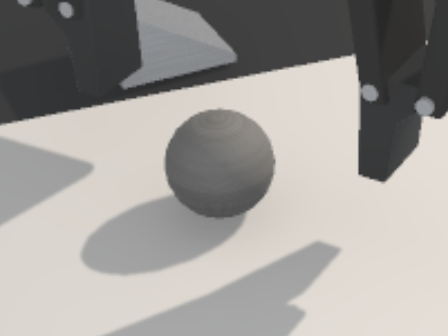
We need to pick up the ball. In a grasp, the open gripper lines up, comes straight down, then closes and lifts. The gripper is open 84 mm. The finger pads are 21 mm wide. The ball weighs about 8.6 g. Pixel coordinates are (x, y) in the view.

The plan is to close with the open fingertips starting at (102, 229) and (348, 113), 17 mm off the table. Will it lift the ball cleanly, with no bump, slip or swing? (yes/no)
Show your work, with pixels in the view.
Way in: clear.
The fingers overlap it by 14 mm from their tips.
Width at the pads: 29 mm
Once gripped, the pads press on it about 10° from head-on.
Weight: about 8.6 g
Center of mass: (220, 163), 5 mm horizontally from the middle of where it's gripped
The pads can hold that.
Answer: yes
